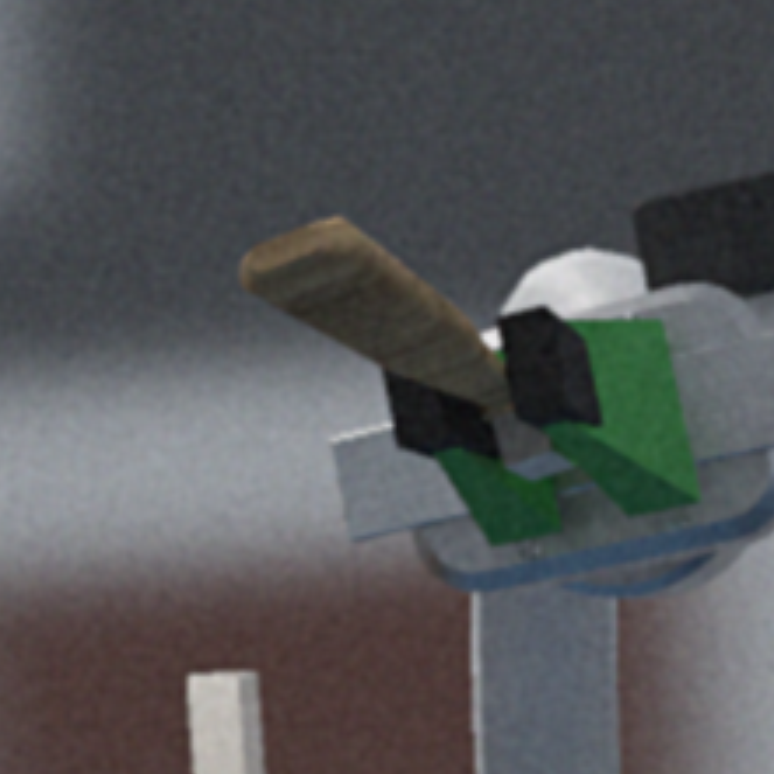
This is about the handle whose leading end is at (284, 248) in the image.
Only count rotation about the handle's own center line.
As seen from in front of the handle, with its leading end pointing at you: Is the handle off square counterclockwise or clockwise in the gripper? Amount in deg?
Counterclockwise, 6°

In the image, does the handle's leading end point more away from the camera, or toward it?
Toward

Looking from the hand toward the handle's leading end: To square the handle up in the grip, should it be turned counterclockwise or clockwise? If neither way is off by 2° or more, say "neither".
Counterclockwise
